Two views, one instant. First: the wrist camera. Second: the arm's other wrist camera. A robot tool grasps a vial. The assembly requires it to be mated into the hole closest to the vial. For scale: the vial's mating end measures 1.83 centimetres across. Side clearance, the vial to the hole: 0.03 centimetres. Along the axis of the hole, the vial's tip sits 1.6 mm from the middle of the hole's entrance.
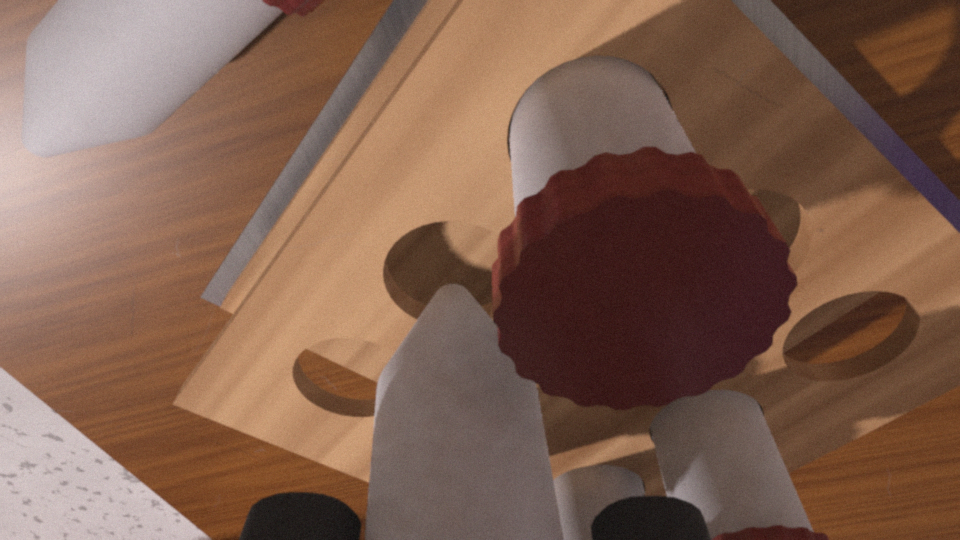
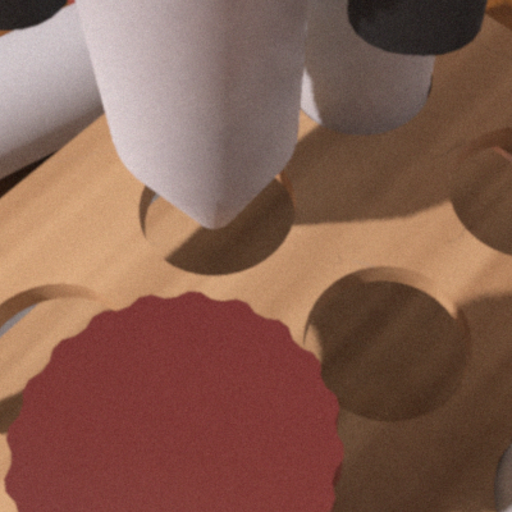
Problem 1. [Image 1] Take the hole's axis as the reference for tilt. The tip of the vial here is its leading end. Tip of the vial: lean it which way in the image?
Right

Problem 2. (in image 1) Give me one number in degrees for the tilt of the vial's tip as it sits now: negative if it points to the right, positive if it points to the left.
+4°

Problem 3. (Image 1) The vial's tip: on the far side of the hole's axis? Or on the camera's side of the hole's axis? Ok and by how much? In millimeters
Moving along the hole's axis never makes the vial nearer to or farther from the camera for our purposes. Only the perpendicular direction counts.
far side, 1.9 mm
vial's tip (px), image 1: [452, 296]
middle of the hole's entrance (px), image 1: [452, 278]
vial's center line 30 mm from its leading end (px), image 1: [462, 499]
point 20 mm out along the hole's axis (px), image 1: [445, 394]
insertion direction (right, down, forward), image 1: [0.00, -0.63, 0.77]
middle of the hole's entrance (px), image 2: [217, 206]
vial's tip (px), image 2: [214, 212]
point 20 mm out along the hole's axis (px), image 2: [193, 93]
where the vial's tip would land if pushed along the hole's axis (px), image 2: [215, 219]
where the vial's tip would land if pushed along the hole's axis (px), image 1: [452, 288]

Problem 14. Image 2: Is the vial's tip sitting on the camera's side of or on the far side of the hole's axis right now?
camera's side

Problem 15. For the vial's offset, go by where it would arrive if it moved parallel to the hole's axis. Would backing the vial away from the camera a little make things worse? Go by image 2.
No

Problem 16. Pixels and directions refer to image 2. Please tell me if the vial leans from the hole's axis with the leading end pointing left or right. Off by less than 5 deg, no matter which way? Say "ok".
ok

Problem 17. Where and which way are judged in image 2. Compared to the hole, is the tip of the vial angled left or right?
Left.
